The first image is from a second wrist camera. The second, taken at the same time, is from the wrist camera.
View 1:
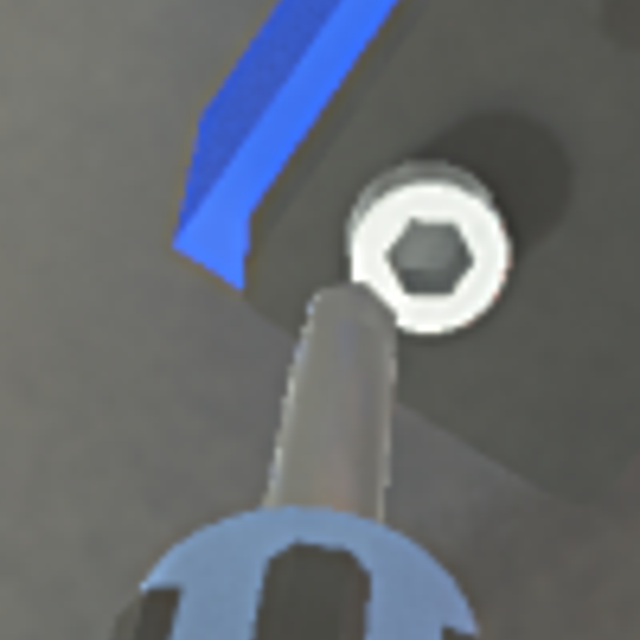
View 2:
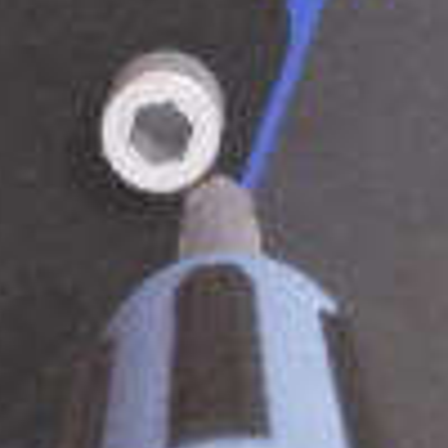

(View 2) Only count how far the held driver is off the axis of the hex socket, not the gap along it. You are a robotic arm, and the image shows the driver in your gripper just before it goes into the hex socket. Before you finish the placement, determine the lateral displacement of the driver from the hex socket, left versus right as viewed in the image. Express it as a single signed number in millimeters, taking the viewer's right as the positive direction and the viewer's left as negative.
+9 mm
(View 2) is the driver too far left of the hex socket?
no
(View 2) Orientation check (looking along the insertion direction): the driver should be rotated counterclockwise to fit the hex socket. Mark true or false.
False
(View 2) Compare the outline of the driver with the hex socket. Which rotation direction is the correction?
Clockwise
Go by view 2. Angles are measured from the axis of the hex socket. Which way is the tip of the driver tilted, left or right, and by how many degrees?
Left, 1.6 degrees
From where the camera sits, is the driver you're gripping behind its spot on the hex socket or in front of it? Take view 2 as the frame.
In front
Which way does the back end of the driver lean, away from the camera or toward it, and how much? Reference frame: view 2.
Toward the camera, 8.0 degrees.
